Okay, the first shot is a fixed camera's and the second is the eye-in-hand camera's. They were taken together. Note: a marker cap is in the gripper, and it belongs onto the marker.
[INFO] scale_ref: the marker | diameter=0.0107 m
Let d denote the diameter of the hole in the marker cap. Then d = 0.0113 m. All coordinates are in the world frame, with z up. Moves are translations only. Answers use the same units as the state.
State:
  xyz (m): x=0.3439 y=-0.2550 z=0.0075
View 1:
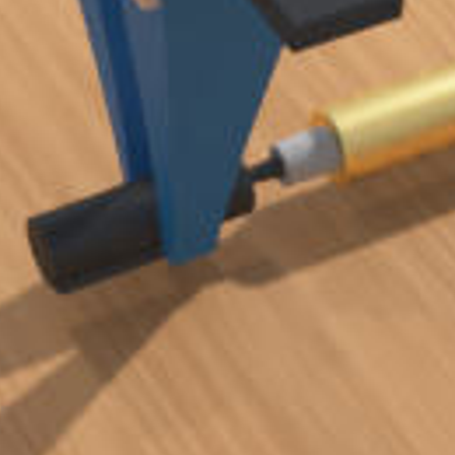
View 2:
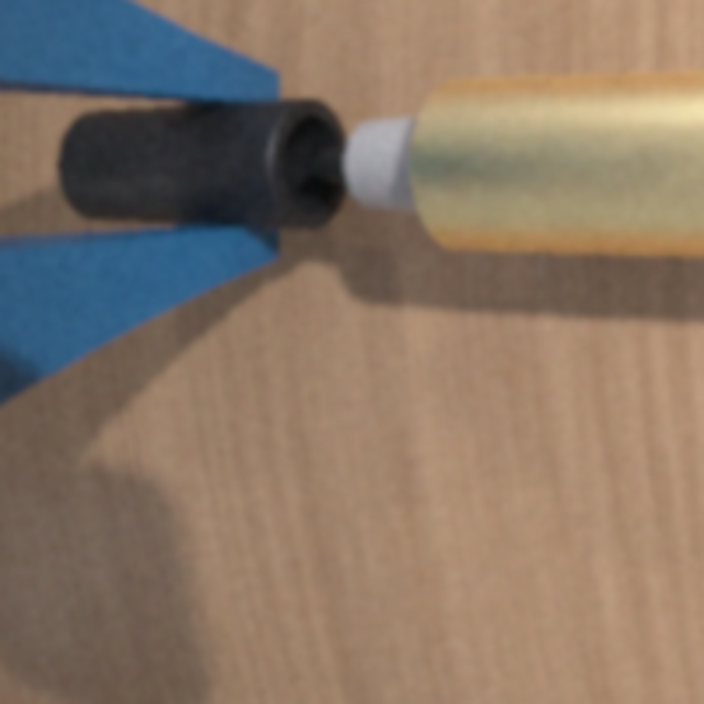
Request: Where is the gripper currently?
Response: x=0.3439 y=-0.2550 z=0.0075
